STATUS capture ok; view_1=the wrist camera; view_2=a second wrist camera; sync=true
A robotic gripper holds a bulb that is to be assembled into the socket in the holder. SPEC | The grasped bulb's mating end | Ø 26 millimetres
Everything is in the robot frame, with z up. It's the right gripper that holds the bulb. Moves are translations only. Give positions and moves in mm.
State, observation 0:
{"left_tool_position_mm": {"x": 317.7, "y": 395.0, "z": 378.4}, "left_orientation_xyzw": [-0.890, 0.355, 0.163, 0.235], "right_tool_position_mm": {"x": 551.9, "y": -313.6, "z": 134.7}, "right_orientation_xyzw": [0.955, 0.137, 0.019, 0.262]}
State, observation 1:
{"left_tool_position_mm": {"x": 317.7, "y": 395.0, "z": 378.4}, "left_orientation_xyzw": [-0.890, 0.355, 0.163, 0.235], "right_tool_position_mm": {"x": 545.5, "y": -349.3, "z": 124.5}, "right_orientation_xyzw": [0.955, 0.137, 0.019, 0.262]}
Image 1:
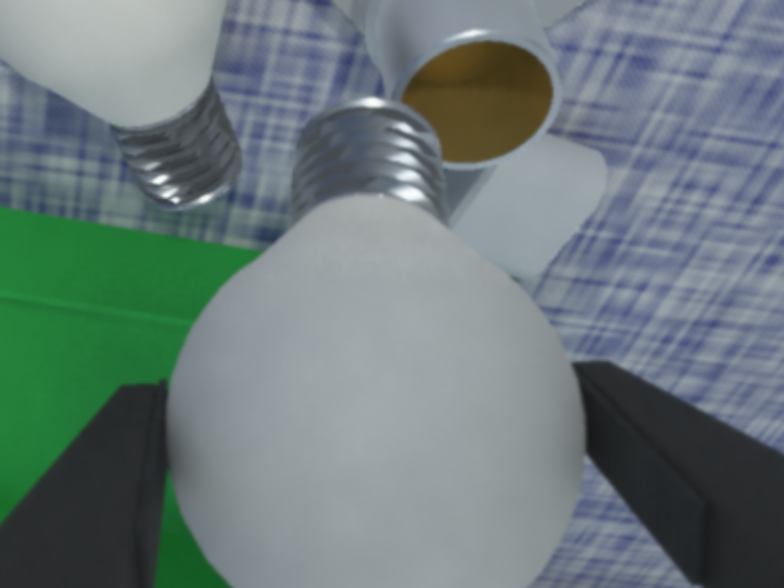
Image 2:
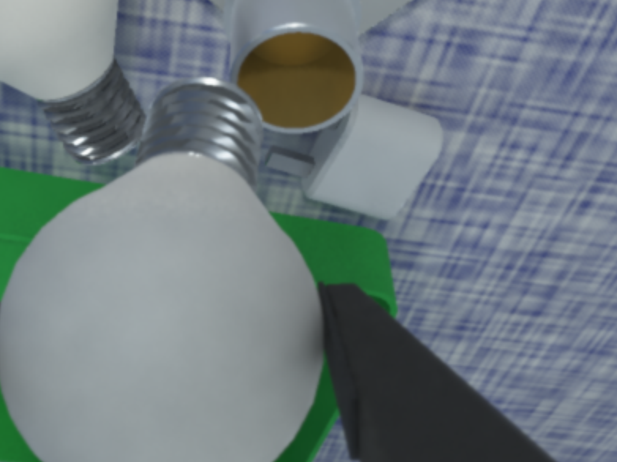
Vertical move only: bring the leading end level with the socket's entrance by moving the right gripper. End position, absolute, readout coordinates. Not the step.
{"x": 545.5, "y": -349.3, "z": 114.5}

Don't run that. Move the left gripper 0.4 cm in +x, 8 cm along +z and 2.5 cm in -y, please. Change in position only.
{"x": 4.0, "y": -25.0, "z": 80.0}
